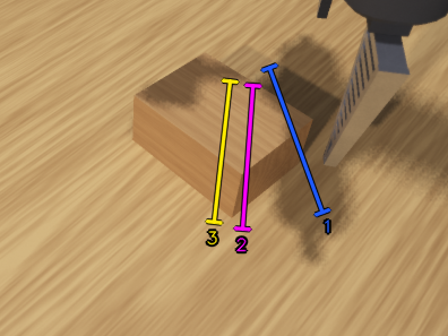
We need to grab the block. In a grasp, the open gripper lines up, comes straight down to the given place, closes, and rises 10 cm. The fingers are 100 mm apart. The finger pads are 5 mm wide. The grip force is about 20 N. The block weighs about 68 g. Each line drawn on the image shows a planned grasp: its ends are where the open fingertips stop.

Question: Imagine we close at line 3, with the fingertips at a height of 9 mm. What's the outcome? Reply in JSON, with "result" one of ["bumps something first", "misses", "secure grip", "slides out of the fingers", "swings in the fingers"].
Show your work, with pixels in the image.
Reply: Open fingertips: [214, 222] and [230, 81]
Way in: clear.
The fingers overlap it by 23 mm from their tips.
Width at the pads: 67 mm
Once gripped, the pads press on it about 30° from head-on.
Weight: about 68 g
Center of mass: [217, 130], 5 mm horizontally from the middle of where it's gripped
The pads can hold that.
Answer: {"result": "secure grip"}
